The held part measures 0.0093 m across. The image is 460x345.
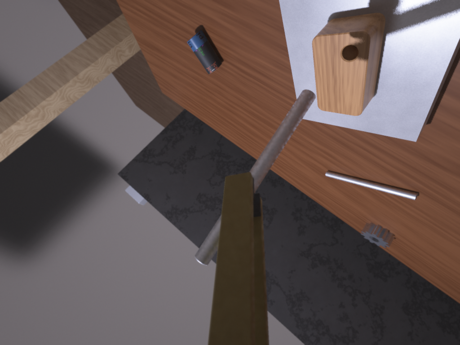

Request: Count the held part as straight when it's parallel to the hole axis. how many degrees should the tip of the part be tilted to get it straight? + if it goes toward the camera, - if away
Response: -10°

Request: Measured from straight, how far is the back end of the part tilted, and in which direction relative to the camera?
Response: 10°, away from the camera

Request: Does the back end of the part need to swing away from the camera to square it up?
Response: No

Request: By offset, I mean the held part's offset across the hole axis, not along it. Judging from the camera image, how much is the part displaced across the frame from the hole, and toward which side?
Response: 3.3 mm toward the left

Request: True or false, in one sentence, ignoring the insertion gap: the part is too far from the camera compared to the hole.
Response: False, it is not too far from the camera.

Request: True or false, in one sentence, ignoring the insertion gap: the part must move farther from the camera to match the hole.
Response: True, it must move farther from the camera.

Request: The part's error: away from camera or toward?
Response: Toward the camera.
